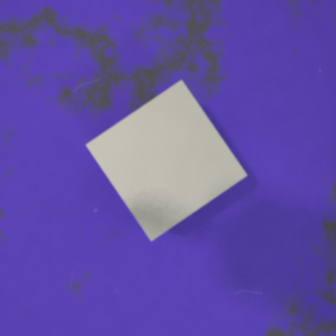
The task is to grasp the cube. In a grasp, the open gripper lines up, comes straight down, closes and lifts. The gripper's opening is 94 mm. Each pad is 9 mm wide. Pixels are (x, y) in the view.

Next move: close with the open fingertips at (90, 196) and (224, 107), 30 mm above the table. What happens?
It's held firmly, and lifts cleanly.
